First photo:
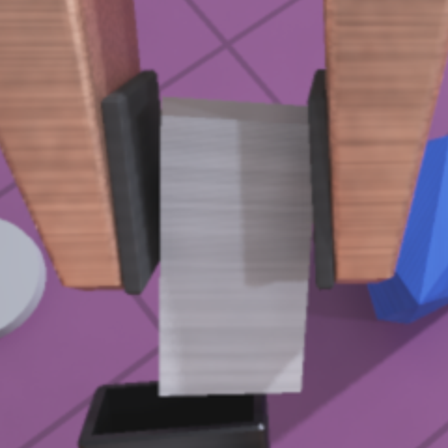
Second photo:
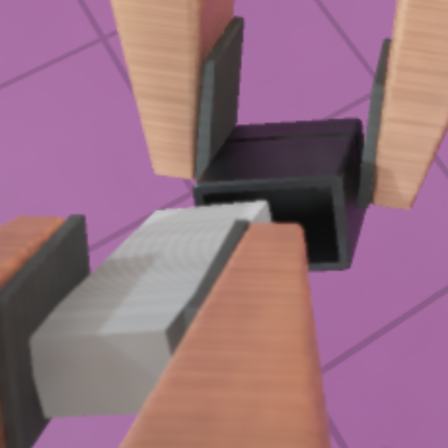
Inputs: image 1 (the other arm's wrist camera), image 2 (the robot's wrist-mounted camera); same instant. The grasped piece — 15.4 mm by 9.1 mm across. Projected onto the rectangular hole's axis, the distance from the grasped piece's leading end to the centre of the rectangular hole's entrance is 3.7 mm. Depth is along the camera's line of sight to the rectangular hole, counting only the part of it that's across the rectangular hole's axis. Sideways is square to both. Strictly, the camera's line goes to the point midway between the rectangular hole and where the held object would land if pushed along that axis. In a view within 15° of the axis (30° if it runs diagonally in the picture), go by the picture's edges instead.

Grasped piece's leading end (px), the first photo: (229, 374)
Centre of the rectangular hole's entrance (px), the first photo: (177, 404)
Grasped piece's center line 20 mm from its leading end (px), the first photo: (235, 210)
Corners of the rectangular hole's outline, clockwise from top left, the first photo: (106, 388), (253, 376), (253, 421), (91, 435)
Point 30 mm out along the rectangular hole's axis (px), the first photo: (150, 152)
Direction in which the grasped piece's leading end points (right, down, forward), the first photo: [-0.12, 0.93, 0.36]
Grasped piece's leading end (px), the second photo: (218, 238)
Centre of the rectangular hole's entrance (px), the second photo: (271, 228)
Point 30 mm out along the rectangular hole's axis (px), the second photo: (211, 357)
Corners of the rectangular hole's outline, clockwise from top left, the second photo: (202, 193), (331, 186), (340, 262), (213, 269)
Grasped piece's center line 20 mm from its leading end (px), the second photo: (151, 318)
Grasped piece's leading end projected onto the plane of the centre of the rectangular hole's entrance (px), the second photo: (225, 225)
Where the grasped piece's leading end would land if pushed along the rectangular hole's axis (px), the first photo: (231, 403)

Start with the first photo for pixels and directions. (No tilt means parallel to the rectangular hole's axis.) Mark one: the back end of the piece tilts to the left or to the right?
right

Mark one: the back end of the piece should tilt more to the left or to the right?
left

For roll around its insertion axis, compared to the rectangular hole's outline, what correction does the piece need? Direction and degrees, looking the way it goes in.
Clockwise 4°

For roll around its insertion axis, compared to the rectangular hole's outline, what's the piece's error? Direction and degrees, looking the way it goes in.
Counterclockwise 4°

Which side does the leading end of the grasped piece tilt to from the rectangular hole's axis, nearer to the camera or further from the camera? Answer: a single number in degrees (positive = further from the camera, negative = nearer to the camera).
+2

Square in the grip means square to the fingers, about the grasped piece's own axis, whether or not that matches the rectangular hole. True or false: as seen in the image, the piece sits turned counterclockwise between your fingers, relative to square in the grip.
True

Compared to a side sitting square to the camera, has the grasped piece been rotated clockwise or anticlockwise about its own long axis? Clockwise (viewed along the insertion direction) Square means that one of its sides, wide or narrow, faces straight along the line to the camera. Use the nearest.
Anticlockwise
